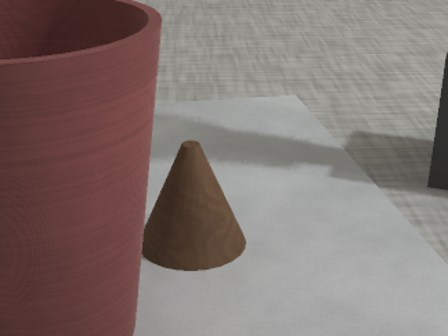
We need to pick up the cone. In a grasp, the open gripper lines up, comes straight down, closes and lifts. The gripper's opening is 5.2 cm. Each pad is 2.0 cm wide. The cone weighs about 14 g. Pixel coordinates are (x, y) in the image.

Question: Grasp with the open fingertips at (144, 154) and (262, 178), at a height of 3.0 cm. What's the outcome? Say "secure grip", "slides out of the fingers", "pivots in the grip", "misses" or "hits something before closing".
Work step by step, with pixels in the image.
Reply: Way in: clear.
The fingers overlap it by 1.2 cm from their tips.
Width at the pads: 1.6 cm
Once gripped, the pads press on it about 25° from head-on.
Weight: about 14 g
Center of mass: (191, 214), 0.3 cm horizontally from the middle of where it's gripped
The pads can hold that.
Answer: secure grip
